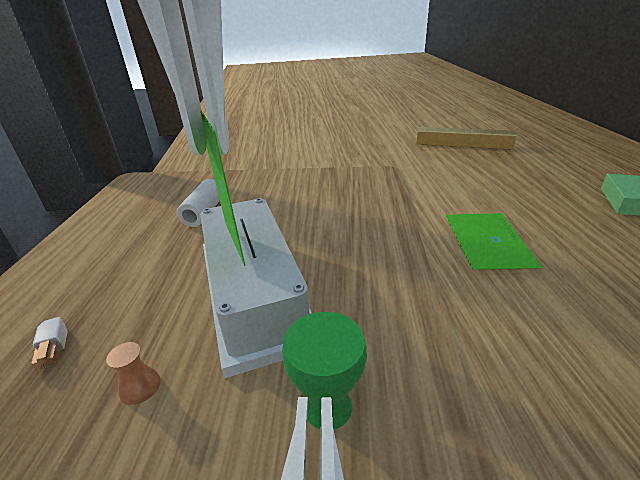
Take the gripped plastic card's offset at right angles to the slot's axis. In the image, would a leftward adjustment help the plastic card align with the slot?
No

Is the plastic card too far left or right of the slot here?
left

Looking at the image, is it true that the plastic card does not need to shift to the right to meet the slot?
No

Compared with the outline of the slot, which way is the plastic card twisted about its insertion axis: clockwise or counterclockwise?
It's twisted counterclockwise.

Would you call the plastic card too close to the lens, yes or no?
Yes

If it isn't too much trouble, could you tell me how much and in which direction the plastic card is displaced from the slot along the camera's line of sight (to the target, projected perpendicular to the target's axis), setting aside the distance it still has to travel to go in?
14.4 mm toward the camera

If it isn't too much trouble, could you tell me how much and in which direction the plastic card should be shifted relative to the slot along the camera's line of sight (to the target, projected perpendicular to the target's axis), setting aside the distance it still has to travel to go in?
14.4 mm away from the camera

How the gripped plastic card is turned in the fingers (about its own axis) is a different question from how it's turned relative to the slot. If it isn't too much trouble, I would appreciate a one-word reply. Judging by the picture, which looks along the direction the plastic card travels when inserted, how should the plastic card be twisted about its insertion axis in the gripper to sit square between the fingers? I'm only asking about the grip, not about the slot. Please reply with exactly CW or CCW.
CW
